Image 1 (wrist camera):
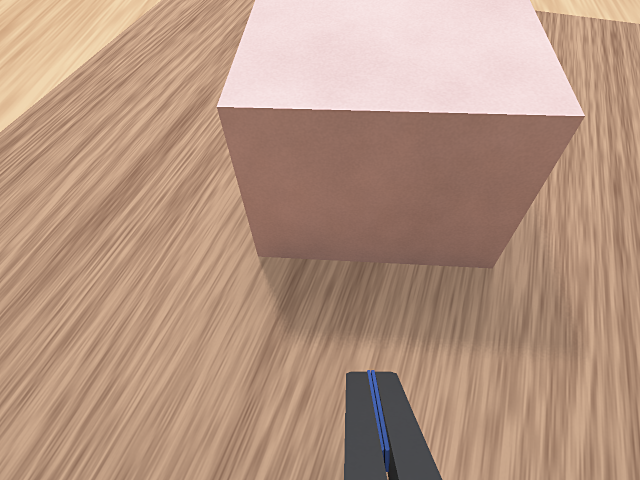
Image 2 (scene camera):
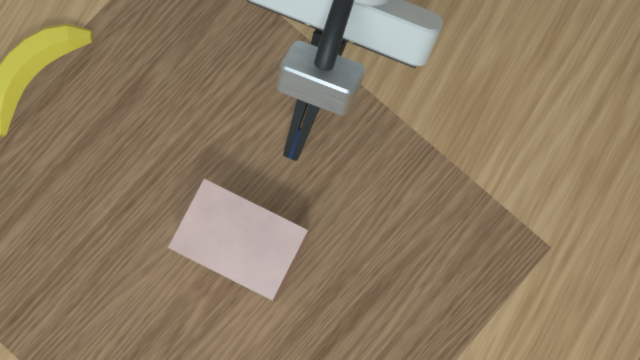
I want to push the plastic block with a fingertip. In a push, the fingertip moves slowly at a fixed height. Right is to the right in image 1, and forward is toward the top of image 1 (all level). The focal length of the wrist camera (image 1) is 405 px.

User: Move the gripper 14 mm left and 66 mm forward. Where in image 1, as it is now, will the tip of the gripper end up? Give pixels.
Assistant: (318, 191)

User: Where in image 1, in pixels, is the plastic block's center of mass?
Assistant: (380, 140)

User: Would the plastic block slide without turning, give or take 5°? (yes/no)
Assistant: no

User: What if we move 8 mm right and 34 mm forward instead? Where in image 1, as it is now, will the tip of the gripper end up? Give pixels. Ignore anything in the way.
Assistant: (388, 268)
